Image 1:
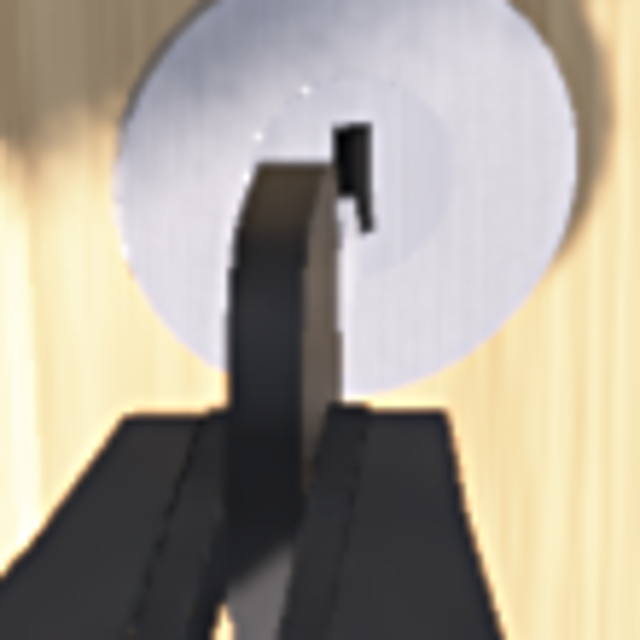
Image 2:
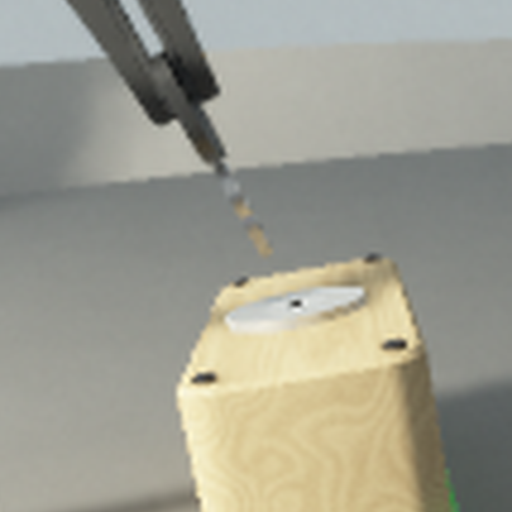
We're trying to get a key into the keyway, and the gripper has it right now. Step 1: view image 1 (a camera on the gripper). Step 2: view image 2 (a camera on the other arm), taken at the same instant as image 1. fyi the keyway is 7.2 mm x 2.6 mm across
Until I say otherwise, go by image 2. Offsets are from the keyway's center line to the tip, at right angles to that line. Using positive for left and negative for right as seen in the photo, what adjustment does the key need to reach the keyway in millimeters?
-3.6 mm

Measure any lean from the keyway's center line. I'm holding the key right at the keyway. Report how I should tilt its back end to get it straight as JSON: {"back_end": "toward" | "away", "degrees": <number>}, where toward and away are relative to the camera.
{"back_end": "toward", "degrees": 6}

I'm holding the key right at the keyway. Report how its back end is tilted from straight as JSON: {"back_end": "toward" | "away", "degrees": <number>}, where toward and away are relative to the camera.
{"back_end": "away", "degrees": 6}

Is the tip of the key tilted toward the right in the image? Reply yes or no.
yes
